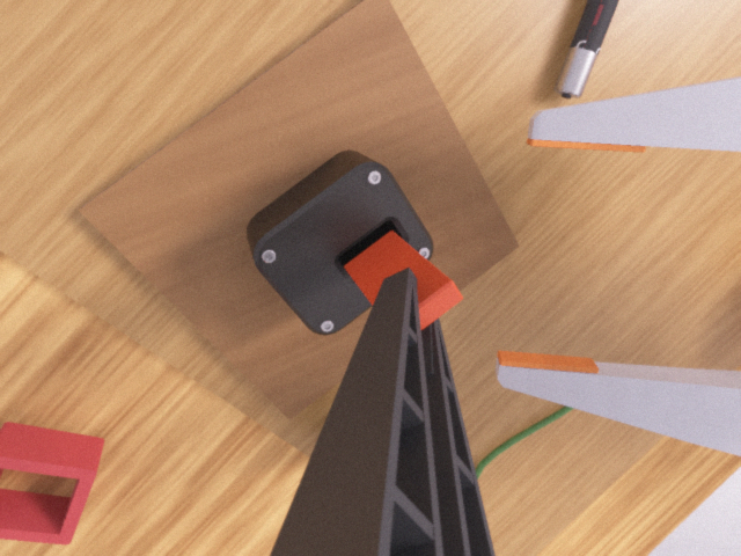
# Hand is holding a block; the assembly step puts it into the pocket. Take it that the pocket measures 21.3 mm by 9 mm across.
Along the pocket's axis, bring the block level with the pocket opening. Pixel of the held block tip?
[368, 251]

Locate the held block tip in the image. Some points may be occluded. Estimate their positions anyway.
[372, 255]

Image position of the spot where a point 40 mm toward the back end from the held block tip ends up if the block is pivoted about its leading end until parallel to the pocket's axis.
[420, 305]

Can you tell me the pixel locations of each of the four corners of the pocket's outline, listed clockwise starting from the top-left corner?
[337, 260], [392, 219], [406, 241], [353, 280]

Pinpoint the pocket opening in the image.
[372, 250]

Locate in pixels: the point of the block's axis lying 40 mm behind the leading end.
[420, 305]

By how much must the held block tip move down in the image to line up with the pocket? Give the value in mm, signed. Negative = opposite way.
-0.2

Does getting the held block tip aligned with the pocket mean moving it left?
No

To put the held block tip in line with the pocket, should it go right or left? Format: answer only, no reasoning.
Right

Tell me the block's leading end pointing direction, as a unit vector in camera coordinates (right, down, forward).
[-0.30, -0.36, 0.88]

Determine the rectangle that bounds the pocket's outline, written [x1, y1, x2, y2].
[337, 219, 406, 280]
